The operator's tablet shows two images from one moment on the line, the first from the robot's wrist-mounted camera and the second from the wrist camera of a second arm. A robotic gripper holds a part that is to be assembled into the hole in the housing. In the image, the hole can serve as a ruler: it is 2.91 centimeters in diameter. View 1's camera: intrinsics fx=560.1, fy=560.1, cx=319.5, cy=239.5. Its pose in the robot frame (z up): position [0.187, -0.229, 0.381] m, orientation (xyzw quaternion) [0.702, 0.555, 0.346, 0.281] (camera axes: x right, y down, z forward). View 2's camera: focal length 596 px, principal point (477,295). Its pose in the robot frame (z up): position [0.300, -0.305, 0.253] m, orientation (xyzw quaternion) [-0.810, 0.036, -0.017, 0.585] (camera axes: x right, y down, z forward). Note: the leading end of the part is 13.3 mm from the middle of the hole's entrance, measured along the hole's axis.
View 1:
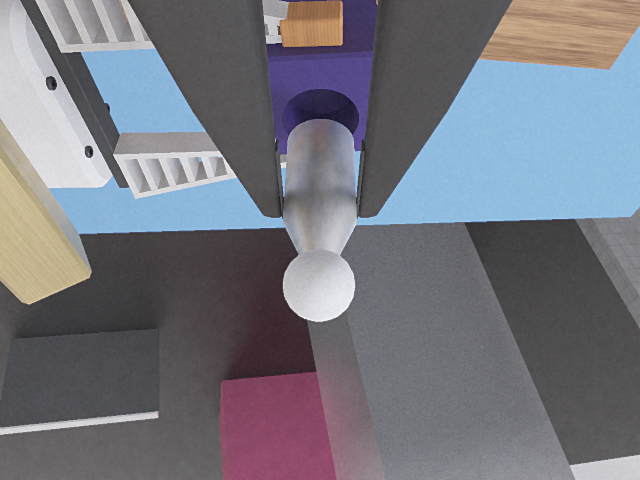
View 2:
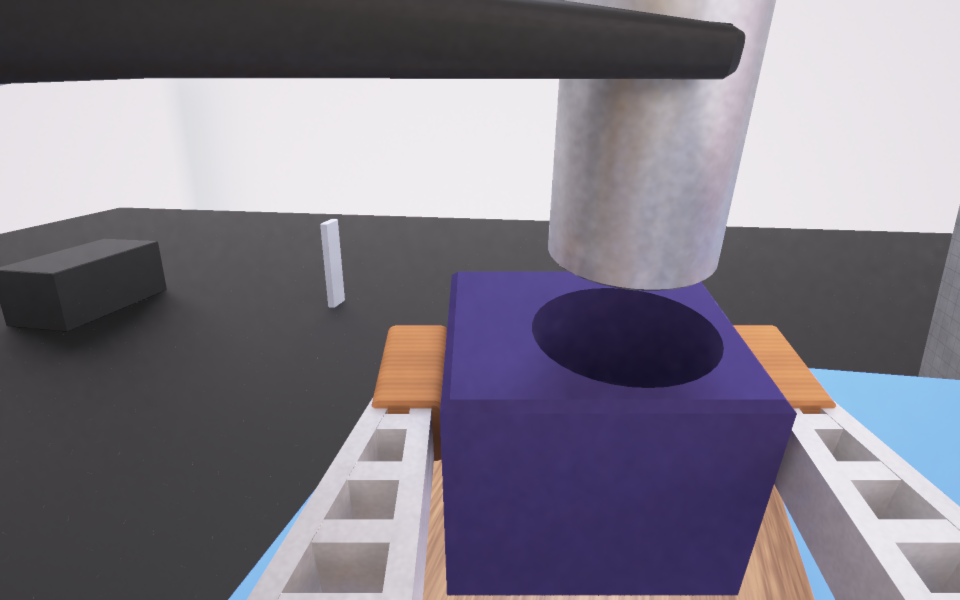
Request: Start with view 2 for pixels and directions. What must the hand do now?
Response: It's lined up and straight, so guide it straight in.
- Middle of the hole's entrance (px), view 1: (320,119)
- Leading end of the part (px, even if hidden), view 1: (320,143)
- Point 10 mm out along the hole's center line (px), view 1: (320,138)
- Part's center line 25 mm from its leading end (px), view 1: (320,195)
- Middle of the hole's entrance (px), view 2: (625,331)
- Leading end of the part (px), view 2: (630,253)
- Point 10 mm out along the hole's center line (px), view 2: (632,273)
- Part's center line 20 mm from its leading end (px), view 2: (650,113)
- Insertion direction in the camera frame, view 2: [0.00, 0.88, 0.48]
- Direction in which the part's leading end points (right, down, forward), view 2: [0.00, 0.87, 0.49]
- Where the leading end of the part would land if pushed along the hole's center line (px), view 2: (619,330)
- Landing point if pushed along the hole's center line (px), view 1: (320,118)

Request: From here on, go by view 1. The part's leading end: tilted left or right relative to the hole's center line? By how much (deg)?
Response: 1° right
